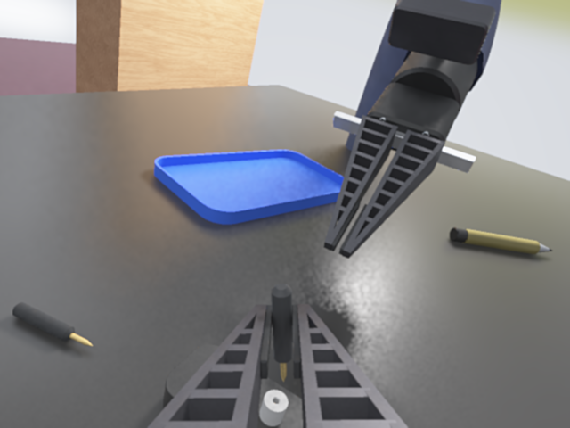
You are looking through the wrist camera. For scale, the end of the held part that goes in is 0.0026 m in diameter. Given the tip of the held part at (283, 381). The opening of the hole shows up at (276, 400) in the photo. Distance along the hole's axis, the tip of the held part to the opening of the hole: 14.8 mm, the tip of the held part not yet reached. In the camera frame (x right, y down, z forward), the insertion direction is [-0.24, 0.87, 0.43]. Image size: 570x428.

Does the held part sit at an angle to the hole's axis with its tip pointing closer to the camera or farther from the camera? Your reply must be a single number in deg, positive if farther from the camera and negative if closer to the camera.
4
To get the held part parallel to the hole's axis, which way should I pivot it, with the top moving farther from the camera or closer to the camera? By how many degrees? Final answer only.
Farther, 4 deg
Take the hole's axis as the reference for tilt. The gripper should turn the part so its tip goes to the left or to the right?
So the tip goes to the left.
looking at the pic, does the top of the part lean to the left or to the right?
left
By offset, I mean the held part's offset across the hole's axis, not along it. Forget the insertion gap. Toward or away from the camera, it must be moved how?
Away from the camera
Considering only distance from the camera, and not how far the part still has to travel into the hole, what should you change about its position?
Move it farther from the camera
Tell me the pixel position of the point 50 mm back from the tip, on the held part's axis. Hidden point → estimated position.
(281, 289)
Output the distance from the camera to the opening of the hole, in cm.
19.7 cm
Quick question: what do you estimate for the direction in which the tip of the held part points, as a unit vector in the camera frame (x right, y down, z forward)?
[0.01, 0.89, 0.45]
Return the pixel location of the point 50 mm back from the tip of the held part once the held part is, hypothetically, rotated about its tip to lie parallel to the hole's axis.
(313, 292)
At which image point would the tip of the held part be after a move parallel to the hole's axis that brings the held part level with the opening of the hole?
(276, 403)
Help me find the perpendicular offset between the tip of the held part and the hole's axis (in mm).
1.3 mm
